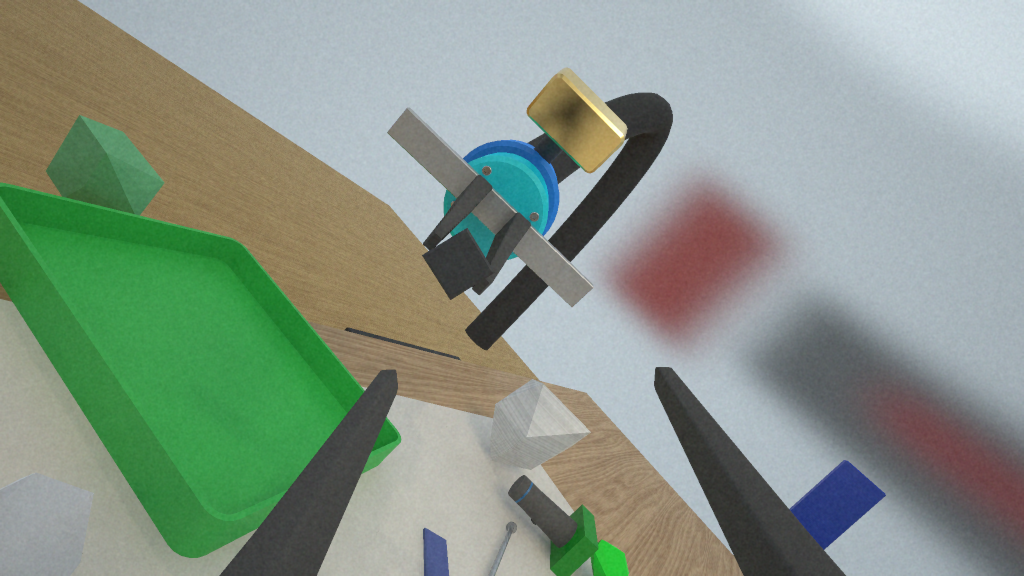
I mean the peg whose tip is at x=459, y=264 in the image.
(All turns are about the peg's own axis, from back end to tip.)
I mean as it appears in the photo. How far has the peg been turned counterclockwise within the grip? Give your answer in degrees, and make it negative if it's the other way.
-15.6
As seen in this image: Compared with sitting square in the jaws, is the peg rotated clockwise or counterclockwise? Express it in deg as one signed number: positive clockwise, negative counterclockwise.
15.6
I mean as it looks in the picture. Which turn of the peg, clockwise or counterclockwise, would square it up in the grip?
Counterclockwise
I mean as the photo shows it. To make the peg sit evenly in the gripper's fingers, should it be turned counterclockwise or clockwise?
Counterclockwise
